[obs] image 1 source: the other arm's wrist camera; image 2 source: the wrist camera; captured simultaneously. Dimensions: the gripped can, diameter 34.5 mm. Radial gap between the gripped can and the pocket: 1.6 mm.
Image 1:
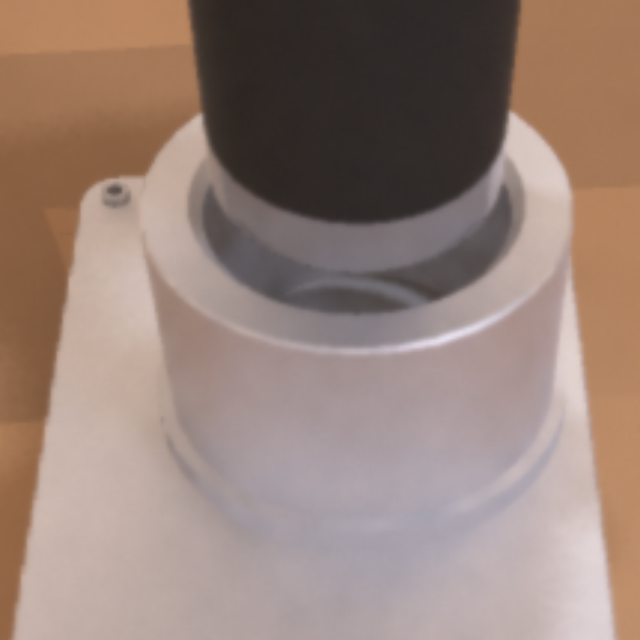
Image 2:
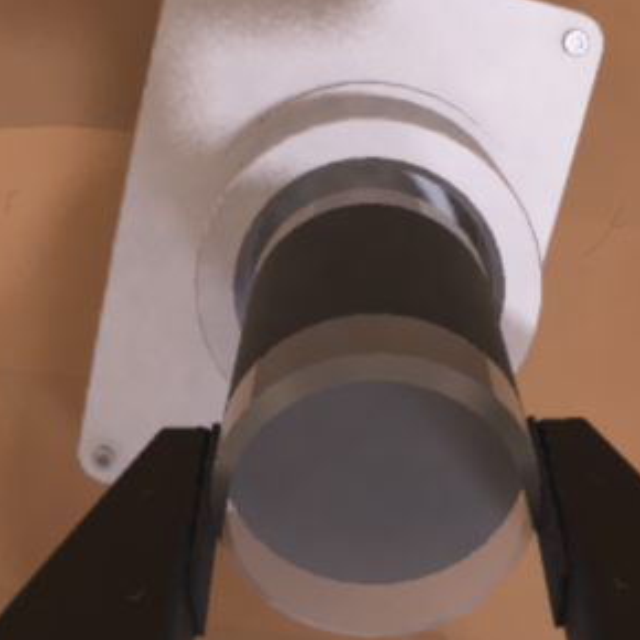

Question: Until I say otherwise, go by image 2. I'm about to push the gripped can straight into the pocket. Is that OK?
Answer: No. Tilt the gripped can's tail end 6° toward the viewer, pivoting on its leading end. Then push it straight in.
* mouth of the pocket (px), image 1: [357, 197]
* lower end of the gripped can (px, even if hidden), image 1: [356, 175]
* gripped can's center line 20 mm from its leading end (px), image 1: [355, 27]
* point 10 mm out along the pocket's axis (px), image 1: [354, 124]
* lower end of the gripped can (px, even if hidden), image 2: [369, 297]
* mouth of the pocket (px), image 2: [369, 291]
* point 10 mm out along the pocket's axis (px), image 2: [370, 310]
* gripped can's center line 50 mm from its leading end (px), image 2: [374, 464]
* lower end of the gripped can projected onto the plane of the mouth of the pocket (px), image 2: [369, 291]
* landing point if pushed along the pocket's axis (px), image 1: [357, 197]

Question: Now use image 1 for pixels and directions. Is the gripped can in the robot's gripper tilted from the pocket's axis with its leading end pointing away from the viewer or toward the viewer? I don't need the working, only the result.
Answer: away

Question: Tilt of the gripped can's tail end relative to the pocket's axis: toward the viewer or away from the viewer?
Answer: toward
